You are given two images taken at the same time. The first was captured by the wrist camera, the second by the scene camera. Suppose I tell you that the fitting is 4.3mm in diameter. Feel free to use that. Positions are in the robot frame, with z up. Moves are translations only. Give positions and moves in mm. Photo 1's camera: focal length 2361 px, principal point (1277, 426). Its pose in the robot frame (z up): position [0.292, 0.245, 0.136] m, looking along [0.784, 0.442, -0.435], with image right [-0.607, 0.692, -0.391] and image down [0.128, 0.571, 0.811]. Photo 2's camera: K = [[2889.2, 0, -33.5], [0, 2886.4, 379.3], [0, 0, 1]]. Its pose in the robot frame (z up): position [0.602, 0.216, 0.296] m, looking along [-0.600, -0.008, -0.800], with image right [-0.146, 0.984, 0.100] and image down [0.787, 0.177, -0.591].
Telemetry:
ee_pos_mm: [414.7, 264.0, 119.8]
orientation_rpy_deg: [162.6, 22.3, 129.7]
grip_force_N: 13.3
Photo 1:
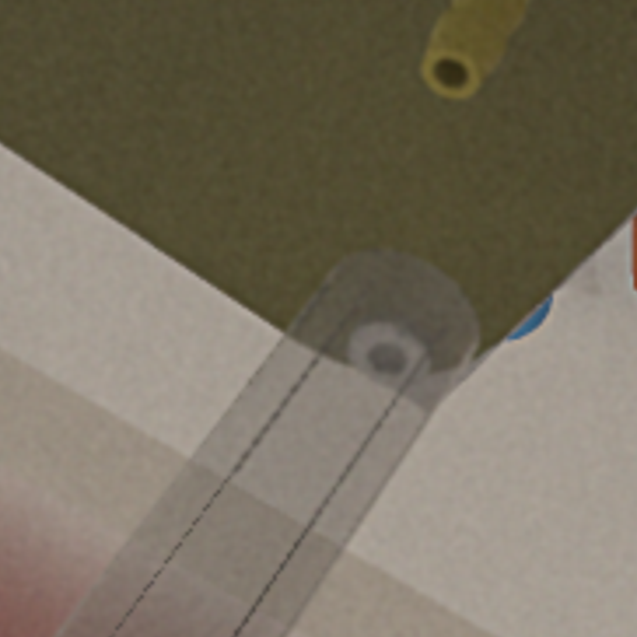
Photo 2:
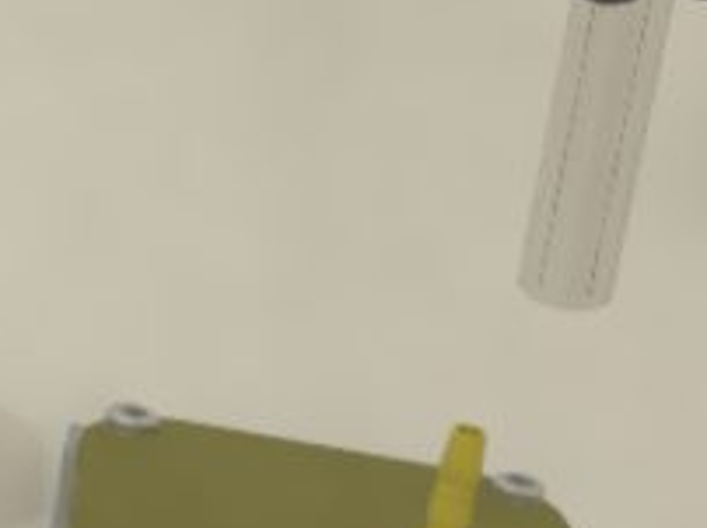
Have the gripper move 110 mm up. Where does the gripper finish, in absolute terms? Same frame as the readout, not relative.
[414.7, 264.0, 229.8]
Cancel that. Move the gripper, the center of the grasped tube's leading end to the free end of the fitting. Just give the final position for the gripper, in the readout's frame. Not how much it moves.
[420.6, 259.2, 104.1]
